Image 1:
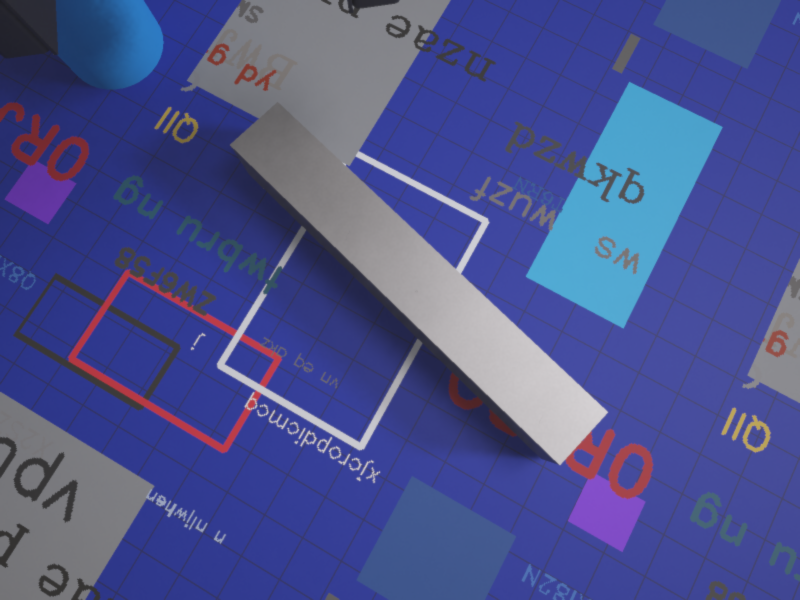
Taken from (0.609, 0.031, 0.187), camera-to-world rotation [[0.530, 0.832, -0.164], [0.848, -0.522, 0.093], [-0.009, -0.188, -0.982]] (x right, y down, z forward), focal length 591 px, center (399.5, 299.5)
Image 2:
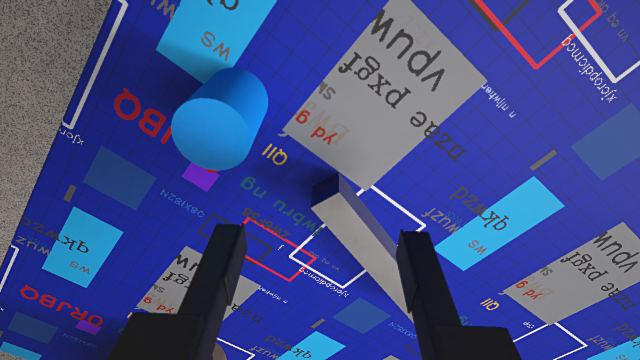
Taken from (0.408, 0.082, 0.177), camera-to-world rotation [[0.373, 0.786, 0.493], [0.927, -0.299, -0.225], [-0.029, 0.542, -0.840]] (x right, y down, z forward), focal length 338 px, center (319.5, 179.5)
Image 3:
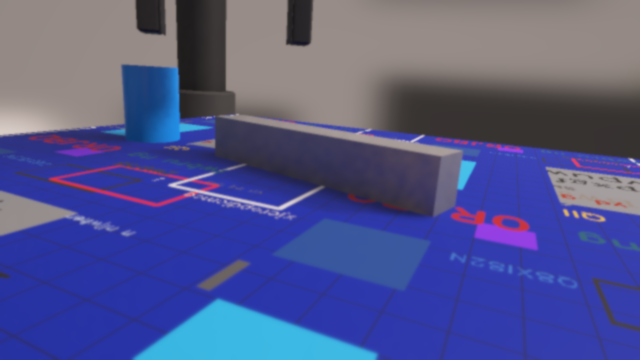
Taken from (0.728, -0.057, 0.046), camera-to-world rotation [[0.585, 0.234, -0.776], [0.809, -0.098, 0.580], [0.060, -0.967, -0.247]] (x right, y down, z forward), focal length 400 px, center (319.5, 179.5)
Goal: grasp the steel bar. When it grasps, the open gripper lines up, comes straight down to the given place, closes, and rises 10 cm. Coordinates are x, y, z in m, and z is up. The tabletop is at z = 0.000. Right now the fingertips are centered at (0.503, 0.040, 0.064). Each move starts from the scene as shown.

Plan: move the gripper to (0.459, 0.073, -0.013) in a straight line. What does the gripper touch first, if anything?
The cylinder

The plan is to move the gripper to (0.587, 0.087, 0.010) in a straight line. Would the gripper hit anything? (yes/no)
yes

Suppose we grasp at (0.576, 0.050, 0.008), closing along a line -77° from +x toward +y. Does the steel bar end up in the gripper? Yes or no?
Yes

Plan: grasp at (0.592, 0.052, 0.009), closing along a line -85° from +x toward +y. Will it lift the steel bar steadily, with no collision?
Yes.

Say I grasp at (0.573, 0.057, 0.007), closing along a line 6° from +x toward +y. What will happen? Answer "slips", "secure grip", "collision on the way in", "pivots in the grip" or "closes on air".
collision on the way in

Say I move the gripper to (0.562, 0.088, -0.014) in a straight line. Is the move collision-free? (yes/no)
no
